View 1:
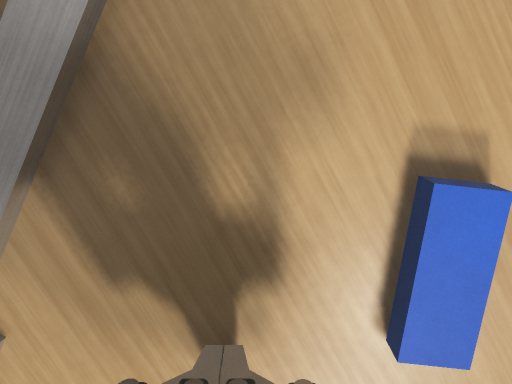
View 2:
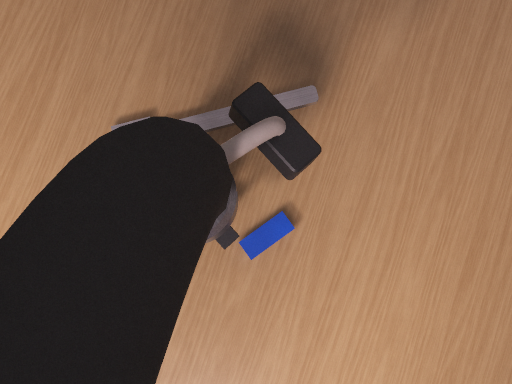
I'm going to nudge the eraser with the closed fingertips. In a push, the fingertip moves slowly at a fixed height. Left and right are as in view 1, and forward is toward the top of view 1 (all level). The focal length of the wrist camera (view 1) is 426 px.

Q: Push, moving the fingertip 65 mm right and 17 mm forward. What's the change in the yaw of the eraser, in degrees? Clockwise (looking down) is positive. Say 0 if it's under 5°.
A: -48
